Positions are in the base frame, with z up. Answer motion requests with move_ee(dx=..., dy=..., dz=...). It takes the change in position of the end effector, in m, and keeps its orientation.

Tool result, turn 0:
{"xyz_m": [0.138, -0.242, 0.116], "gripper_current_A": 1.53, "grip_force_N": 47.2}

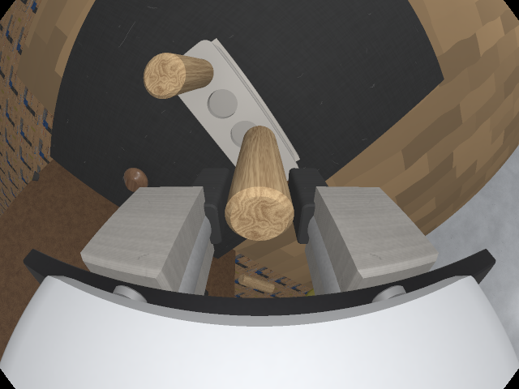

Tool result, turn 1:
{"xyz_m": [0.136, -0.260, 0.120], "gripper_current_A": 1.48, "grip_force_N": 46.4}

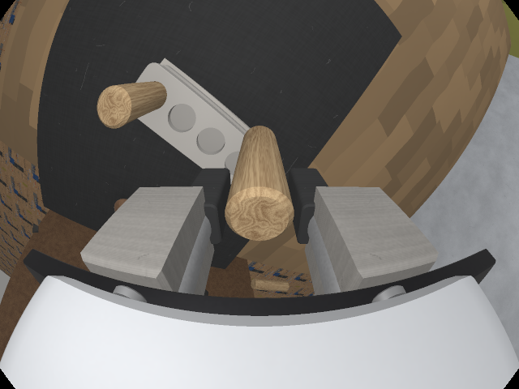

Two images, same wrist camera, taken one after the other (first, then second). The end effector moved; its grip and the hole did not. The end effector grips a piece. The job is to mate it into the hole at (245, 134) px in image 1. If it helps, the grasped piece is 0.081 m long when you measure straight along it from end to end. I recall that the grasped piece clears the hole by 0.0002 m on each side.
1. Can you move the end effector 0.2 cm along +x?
move_ee(dx=0.002, dy=0.000, dz=0.000)

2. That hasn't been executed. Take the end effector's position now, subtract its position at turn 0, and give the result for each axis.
[-0.002, -0.018, 0.004]
